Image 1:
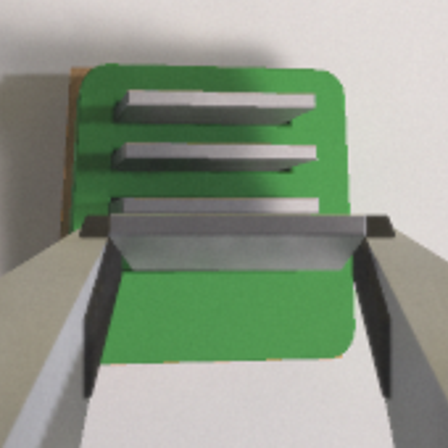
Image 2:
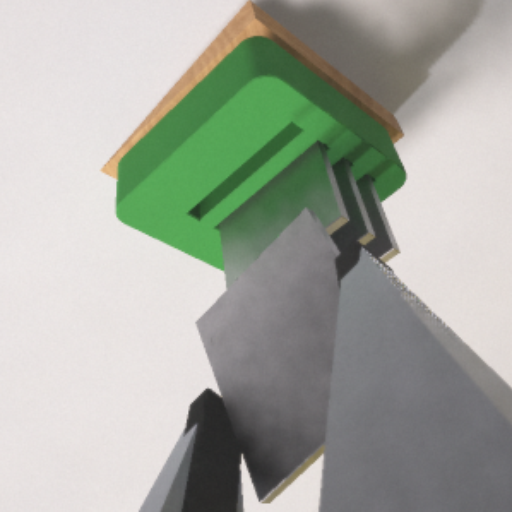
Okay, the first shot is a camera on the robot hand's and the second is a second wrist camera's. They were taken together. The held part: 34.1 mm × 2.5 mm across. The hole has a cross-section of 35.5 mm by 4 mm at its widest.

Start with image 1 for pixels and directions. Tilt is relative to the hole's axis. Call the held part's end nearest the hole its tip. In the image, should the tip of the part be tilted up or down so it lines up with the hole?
up
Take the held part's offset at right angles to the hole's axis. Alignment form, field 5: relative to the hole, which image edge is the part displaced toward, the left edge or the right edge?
Right edge
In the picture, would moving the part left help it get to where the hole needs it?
Yes
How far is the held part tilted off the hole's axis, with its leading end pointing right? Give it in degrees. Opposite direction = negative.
11
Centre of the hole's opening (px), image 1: [202, 259]
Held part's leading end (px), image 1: [237, 261]
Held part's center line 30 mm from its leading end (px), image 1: [237, 233]
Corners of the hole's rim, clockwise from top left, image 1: [108, 248], [293, 247], [294, 270], [107, 271]
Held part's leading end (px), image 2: [253, 267]
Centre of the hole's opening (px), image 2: [244, 173]
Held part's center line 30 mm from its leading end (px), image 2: [316, 399]
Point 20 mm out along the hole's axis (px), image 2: [255, 240]
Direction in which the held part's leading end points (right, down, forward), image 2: [-0.38, -0.54, 0.75]
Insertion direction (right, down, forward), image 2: [-0.16, -0.60, 0.78]
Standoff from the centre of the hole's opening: 25.8 mm
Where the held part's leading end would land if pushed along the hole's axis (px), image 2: [238, 178]
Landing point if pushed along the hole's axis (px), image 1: [211, 259]
